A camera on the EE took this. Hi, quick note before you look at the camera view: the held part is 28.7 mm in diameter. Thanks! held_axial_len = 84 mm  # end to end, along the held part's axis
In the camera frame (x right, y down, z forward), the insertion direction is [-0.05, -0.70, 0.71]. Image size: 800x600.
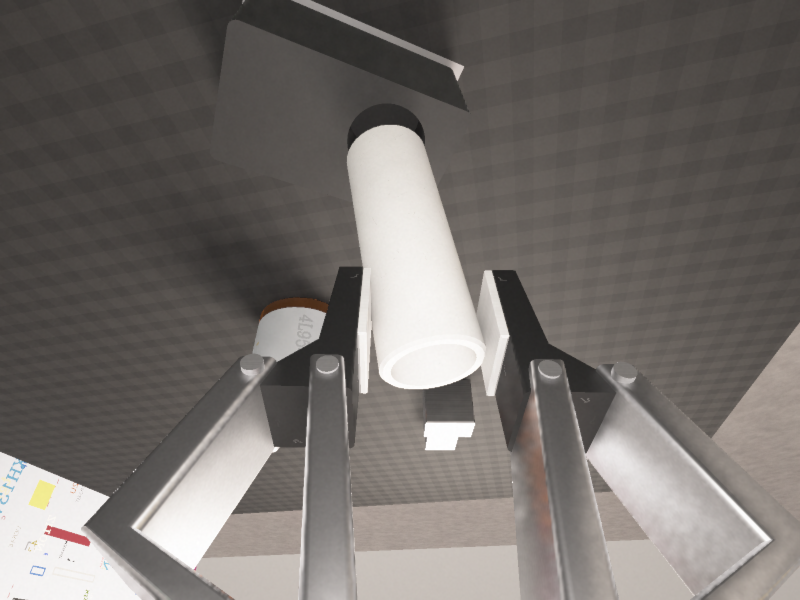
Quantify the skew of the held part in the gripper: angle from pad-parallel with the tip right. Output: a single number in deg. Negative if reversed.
-10
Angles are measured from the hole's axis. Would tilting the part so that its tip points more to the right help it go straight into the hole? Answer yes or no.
yes
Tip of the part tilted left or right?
Left
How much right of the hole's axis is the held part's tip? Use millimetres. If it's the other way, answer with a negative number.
0
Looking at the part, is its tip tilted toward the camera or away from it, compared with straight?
toward
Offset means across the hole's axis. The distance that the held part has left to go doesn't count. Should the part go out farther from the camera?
No
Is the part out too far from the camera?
Yes
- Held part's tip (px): [386, 159]
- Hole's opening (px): [386, 142]
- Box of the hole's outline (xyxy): [347, 103, 424, 177]
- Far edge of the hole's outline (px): [389, 177]
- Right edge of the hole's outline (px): [424, 139]
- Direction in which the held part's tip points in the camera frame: [-0.15, -0.81, 0.56]
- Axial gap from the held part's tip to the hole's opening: 10 mm
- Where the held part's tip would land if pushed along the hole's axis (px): [385, 146]
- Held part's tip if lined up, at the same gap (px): [387, 156]
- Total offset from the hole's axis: 2 mm
